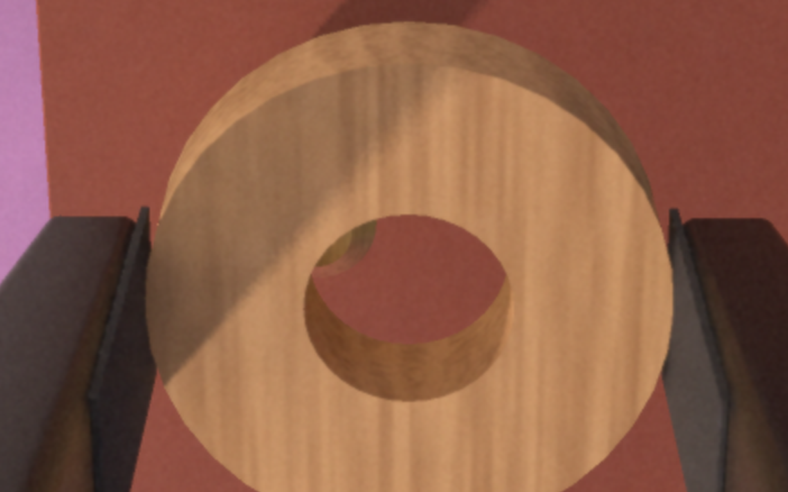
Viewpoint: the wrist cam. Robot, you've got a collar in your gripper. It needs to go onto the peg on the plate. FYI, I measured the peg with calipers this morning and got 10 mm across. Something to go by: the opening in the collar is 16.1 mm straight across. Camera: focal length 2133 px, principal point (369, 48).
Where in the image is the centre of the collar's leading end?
(408, 255)
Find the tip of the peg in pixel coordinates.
(314, 233)
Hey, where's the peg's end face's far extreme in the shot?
(313, 266)
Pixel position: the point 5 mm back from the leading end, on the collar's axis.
(408, 284)
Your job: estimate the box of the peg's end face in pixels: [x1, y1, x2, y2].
[278, 200, 351, 266]
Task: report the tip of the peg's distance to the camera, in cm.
17.3 cm
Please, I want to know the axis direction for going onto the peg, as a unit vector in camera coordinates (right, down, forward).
[0.02, -0.36, 0.93]
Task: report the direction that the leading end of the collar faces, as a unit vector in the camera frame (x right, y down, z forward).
[0.02, -0.36, 0.93]
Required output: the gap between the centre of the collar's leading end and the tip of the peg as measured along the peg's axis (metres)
0.0016
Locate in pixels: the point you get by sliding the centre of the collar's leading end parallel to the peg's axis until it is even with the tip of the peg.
(408, 246)
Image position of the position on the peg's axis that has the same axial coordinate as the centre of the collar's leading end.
(313, 242)
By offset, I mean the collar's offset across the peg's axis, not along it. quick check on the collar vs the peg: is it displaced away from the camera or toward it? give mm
away from the camera, 0.7 mm
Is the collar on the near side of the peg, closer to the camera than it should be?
No
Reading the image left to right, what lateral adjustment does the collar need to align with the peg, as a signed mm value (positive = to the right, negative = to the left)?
-7.7 mm
